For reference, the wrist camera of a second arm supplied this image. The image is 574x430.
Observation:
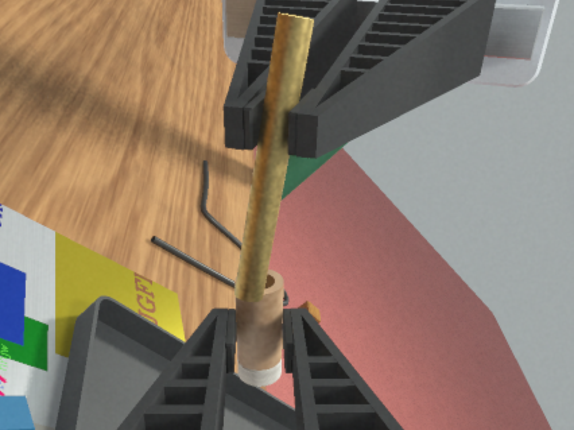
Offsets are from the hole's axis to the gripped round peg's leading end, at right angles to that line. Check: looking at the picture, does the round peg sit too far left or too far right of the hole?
Too far left
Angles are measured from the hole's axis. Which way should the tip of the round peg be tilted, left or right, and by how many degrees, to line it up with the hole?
Right, 10 degrees
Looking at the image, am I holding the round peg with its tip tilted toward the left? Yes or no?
Yes
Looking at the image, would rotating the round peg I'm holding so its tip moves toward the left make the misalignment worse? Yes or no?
Yes
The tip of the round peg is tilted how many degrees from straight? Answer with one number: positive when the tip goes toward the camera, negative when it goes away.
+8°
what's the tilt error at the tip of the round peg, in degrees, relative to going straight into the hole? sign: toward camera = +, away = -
+8°
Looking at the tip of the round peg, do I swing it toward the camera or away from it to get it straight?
Away
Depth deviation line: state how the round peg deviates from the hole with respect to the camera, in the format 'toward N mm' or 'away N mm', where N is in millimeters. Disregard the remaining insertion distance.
toward 7.7 mm
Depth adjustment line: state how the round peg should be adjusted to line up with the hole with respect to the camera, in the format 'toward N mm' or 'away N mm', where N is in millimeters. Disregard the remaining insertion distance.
away 7.7 mm
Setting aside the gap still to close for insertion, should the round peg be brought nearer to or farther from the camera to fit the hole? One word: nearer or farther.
farther
